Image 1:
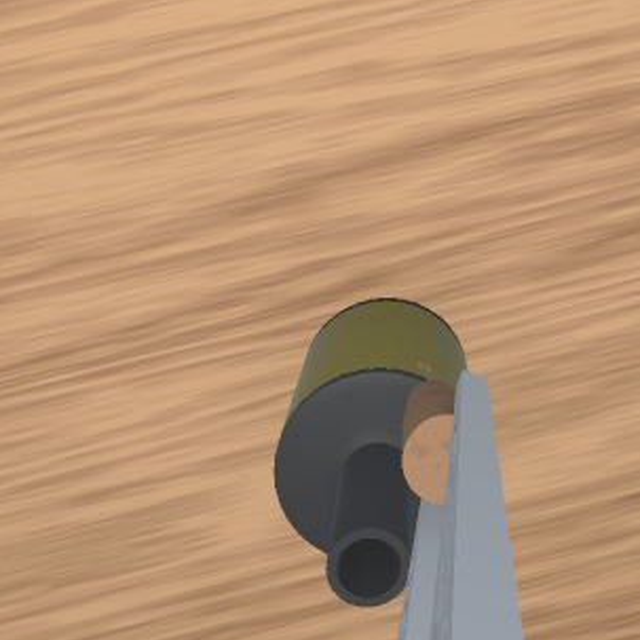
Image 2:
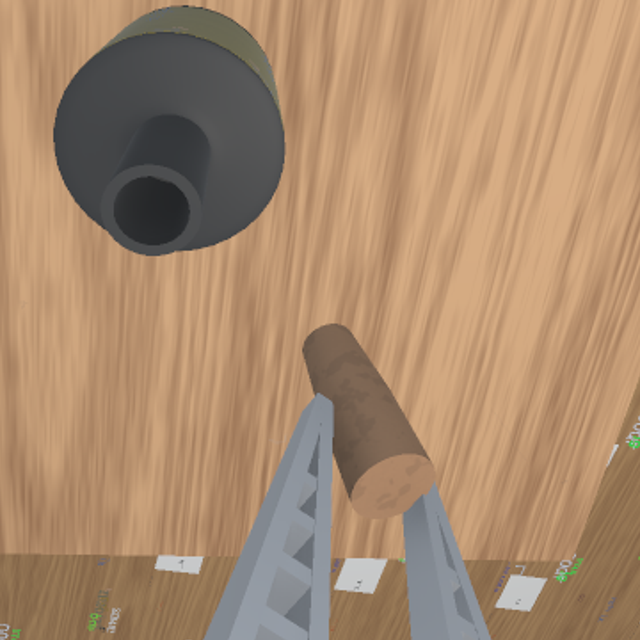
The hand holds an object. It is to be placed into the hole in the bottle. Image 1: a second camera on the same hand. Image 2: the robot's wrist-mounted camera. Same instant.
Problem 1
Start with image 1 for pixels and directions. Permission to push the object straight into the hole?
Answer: No. Tilt the object's tail end 2 degrees left and 13 degrees farther from the camera, pivoting on its tip. Shift the object 12.7 mm left and 42.4 mm farther from the camera. Then guide it straight in.
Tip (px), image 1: (432, 405)
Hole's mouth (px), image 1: (368, 568)
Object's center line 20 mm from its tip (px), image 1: (438, 431)
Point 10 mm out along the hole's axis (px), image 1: (366, 598)
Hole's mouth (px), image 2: (151, 211)
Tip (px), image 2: (327, 345)
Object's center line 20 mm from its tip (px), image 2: (359, 413)
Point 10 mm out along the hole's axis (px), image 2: (145, 232)
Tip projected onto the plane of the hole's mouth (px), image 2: (324, 326)
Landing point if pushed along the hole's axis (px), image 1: (432, 390)
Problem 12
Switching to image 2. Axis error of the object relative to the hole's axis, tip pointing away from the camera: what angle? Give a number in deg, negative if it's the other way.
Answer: -6
